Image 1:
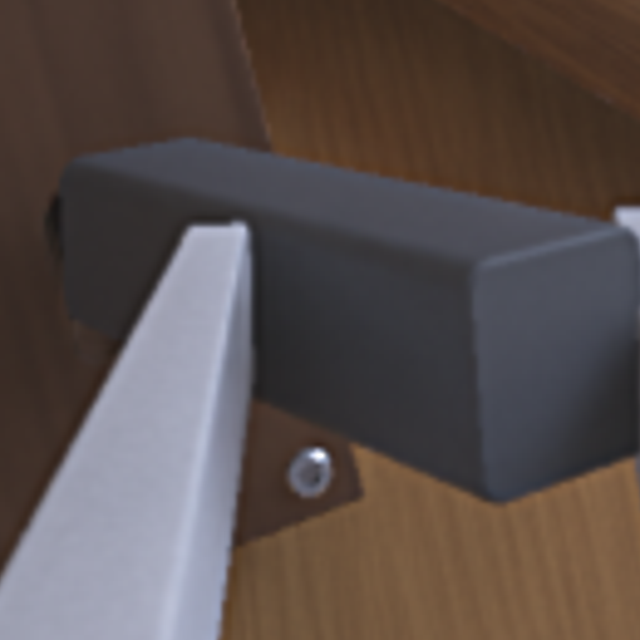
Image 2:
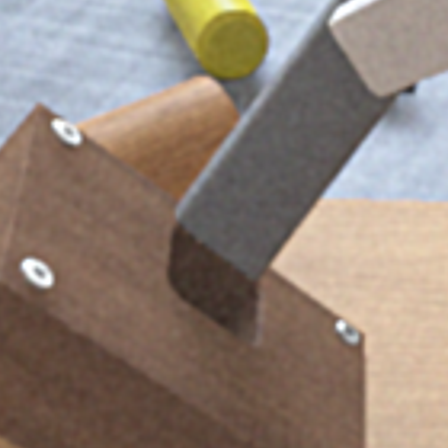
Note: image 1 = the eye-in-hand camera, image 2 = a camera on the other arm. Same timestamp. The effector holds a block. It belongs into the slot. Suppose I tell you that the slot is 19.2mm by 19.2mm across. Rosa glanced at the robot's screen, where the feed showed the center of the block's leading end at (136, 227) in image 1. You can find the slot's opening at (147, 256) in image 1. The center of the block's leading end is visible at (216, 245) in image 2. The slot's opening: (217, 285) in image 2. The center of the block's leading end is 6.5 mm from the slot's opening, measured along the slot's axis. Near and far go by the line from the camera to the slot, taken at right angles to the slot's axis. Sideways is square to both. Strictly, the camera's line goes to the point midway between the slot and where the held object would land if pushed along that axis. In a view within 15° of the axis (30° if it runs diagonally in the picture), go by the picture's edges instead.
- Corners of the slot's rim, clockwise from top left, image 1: (37, 202), (209, 145), (253, 308), (83, 369)
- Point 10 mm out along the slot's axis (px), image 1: (154, 284)
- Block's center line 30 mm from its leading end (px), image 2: (324, 100)
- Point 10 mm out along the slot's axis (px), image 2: (253, 249)
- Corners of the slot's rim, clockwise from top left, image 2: (176, 221), (262, 282), (258, 348), (168, 287)
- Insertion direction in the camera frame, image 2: [-0.69, 0.52, 0.51]
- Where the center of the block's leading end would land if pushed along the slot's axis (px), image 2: (192, 268)
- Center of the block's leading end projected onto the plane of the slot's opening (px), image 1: (132, 211)
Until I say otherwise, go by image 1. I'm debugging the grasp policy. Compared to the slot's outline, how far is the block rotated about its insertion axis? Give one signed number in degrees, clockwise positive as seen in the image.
12.8°
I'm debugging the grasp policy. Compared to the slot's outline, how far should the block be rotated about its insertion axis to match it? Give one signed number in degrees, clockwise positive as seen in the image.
-12.8°
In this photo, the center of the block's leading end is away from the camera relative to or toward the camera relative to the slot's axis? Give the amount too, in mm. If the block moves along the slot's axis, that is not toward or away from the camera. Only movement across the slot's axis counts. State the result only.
Toward, 5.3 mm
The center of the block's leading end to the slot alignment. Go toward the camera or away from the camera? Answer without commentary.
Away
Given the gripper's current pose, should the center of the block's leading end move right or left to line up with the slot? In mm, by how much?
Right, 0.3 mm
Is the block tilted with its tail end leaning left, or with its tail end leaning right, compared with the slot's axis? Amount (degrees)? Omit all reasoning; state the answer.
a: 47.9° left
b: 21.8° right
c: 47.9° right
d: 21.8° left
b
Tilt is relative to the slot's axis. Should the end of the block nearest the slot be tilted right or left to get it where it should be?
right
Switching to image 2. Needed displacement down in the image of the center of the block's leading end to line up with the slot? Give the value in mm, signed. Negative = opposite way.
4.8
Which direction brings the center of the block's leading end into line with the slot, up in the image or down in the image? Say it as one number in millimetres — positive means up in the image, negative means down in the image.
-4.8
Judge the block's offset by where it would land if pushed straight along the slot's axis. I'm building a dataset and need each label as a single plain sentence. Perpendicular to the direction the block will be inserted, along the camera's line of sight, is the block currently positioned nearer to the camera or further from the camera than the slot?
It is positioned nearer to the camera.
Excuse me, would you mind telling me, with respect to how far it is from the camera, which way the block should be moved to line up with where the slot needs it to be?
Farther from the camera
